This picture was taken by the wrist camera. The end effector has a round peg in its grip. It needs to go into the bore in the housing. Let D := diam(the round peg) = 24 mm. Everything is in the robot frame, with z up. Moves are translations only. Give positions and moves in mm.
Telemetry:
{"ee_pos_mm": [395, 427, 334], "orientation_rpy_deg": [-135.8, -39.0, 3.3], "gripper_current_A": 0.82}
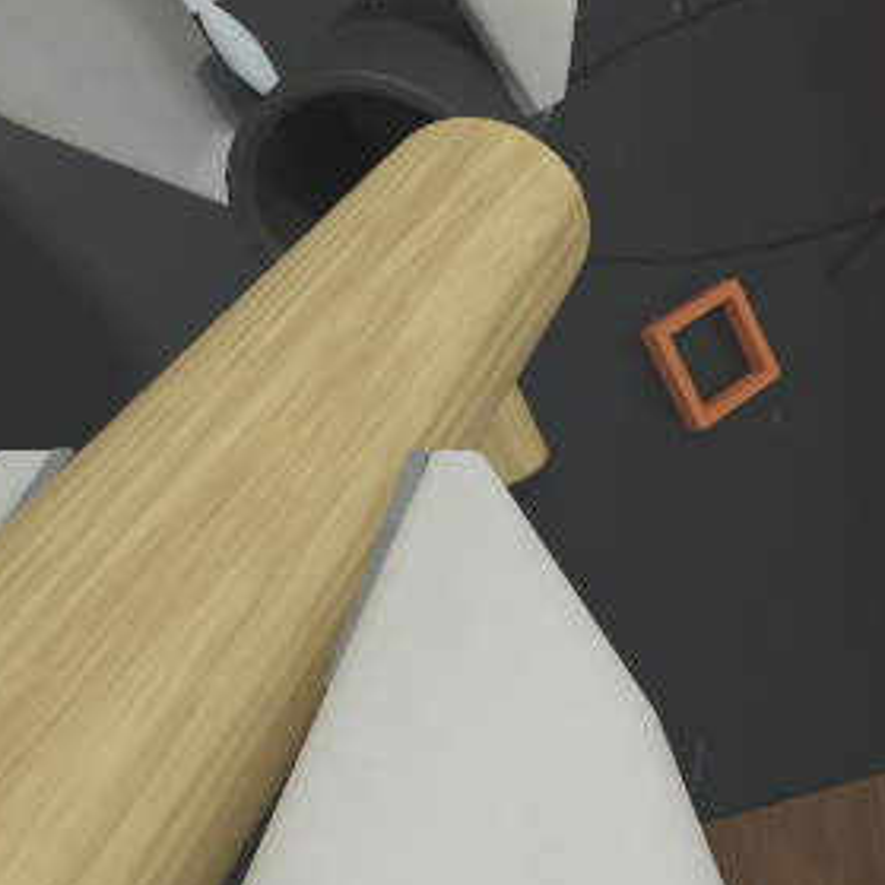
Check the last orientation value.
[-135.8, -39.0, 3.3]
